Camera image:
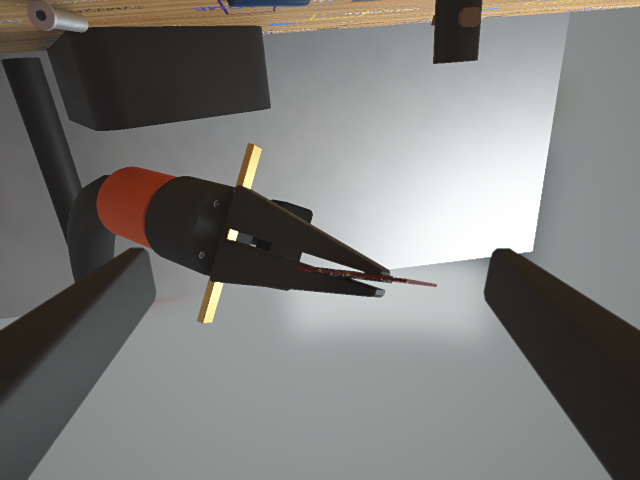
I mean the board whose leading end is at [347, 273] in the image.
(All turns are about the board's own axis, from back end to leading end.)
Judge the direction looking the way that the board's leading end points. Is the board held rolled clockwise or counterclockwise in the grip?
Clockwise
